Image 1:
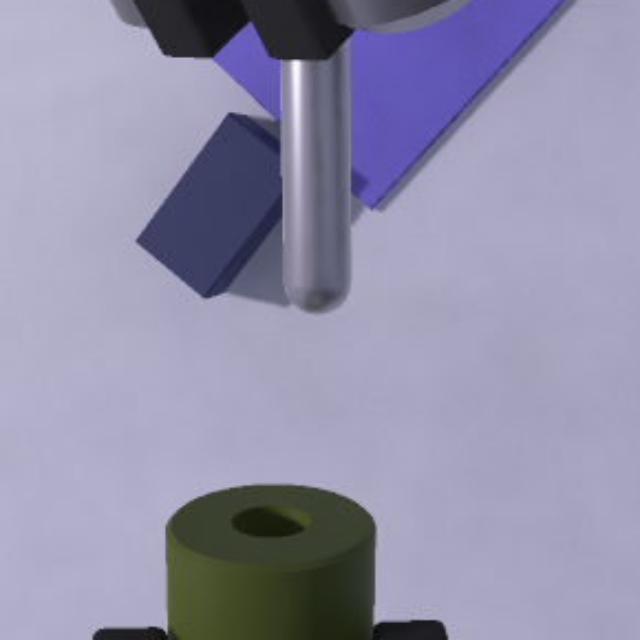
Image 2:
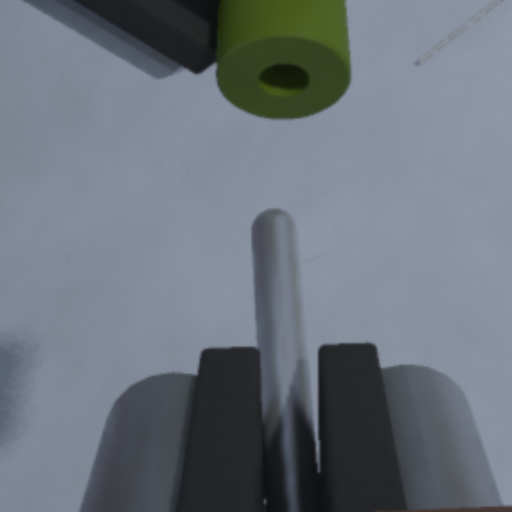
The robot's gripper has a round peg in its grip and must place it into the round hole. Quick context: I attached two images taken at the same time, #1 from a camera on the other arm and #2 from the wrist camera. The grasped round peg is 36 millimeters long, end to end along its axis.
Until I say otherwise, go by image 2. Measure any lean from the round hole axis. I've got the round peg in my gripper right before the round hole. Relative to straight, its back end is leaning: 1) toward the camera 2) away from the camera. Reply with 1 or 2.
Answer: 2
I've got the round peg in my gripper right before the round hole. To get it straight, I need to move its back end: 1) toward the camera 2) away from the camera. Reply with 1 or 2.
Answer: 1
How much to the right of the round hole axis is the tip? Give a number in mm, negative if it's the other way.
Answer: -1.5
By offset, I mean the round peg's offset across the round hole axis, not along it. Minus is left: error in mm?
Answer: -1.5 mm
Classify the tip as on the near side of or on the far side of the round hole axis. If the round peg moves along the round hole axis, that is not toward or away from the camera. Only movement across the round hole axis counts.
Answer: far side
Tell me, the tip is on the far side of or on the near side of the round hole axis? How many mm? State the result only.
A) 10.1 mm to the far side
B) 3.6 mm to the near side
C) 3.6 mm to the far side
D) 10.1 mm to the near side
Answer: C
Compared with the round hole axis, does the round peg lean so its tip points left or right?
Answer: left
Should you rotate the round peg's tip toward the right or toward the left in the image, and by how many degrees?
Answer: Toward the right, 3°
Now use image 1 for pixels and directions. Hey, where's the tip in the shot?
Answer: [318, 313]
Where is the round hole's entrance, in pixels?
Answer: [271, 521]
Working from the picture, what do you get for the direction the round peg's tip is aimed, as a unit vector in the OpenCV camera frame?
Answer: [0.01, 0.99, 0.17]
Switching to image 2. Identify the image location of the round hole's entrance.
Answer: [284, 80]
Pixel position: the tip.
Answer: [273, 211]
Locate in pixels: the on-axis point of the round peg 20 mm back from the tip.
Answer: [285, 388]
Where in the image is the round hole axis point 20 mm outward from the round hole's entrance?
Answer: [286, 224]
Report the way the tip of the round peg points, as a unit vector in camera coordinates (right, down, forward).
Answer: [-0.10, -0.78, 0.62]
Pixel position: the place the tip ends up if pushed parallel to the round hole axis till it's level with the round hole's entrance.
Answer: [272, 99]
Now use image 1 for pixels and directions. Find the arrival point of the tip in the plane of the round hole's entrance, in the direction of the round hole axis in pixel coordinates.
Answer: [316, 513]
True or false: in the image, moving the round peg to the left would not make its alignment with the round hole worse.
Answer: True
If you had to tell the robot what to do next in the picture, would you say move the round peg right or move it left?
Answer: I'd say move it left.
